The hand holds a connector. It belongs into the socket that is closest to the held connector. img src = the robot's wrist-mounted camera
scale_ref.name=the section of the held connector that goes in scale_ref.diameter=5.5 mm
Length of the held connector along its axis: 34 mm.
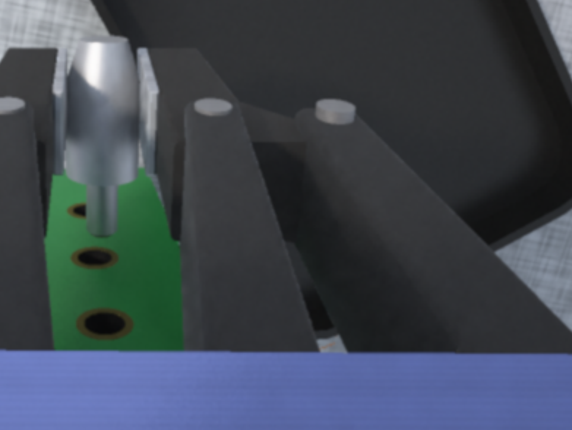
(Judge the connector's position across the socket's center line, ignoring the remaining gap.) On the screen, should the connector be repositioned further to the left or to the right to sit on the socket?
It should be repositioned further to the left.
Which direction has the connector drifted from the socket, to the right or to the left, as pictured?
It has drifted to the right.
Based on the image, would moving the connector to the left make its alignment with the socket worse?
No
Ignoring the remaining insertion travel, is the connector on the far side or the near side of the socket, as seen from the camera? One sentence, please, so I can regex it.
It is on the far side.
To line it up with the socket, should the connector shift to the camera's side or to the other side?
the camera's side
